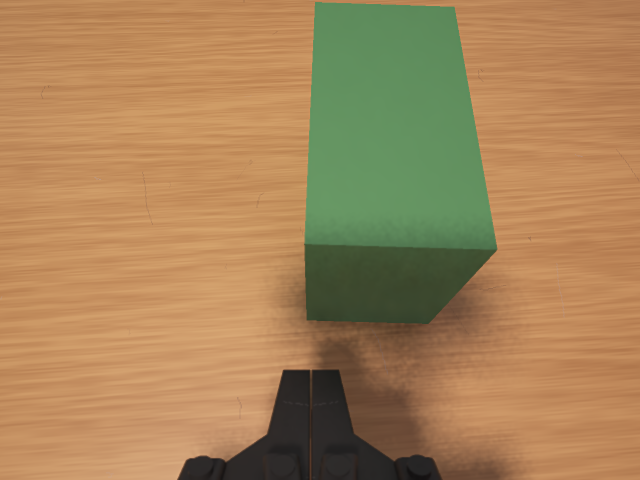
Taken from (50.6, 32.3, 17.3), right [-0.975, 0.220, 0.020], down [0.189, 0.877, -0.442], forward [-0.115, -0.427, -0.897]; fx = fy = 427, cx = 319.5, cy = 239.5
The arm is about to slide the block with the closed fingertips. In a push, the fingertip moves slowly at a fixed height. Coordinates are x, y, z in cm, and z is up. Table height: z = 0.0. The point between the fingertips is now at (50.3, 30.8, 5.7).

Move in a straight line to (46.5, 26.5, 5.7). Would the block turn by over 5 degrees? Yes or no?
Yes

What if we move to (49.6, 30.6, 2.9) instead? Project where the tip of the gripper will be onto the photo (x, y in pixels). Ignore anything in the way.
(329, 386)
